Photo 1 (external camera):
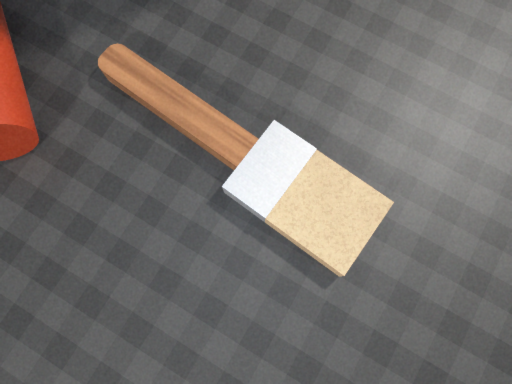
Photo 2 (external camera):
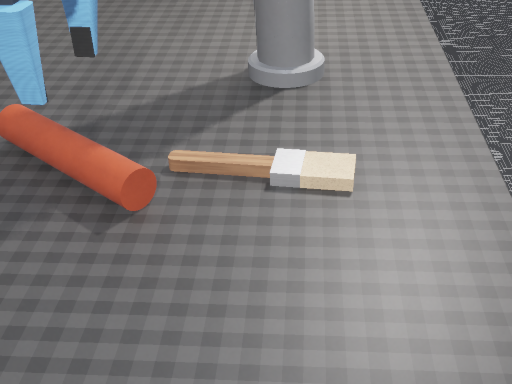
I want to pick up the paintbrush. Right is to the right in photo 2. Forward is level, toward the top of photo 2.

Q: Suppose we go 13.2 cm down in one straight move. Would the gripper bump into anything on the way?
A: Yes.
